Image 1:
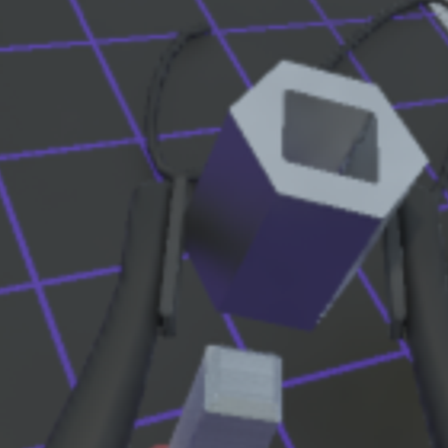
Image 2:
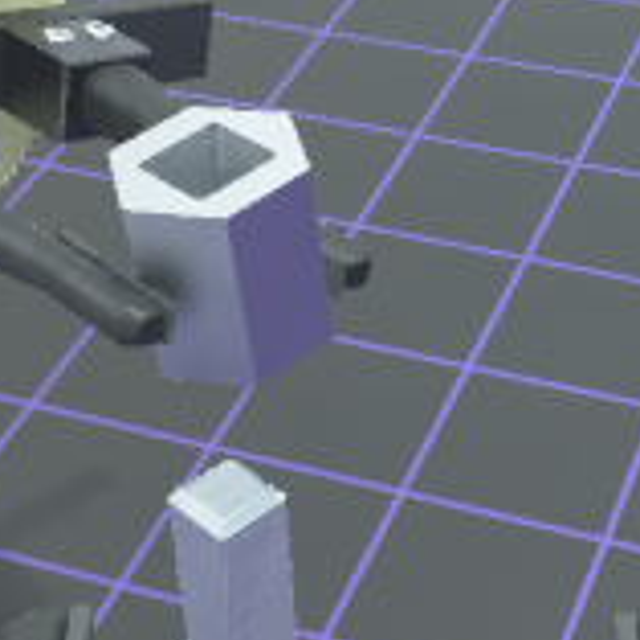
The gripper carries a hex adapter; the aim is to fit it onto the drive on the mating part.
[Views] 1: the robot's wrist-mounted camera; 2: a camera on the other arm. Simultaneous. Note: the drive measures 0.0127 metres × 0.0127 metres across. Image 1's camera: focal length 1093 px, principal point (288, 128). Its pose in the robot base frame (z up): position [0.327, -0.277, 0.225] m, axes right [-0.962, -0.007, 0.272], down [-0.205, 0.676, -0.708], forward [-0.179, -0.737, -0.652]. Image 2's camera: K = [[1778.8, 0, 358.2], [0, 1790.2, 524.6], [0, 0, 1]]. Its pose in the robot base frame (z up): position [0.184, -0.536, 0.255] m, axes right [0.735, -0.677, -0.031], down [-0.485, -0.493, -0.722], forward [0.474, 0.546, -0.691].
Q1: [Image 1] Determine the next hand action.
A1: Tilt the hex adapter's top 4 deg left, pivoting on its leading end. Shift the hex adapter 4.4 mm right. Then push it straight on.
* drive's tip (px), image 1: (246, 375)
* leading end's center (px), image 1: (266, 254)
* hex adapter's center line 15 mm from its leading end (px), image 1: (301, 190)
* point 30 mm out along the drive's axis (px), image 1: (299, 257)
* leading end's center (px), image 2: (239, 328)
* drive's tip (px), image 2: (225, 488)
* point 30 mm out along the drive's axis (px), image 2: (206, 321)
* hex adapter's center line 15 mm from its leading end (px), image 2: (221, 235)
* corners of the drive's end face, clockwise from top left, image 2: (174, 488), (229, 453), (276, 487), (221, 523)
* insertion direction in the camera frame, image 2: [0.03, 0.72, 0.69]
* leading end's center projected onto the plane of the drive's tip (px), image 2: (254, 479)
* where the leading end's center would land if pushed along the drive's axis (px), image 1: (222, 362)
